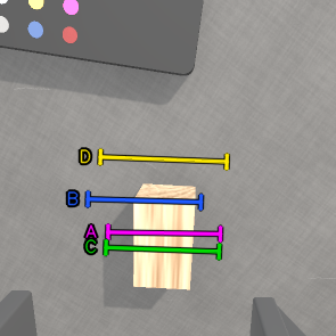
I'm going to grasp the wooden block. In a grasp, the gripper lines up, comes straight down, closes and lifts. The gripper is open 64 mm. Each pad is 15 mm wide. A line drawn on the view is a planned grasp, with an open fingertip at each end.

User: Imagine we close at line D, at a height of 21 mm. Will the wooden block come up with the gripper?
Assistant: No.
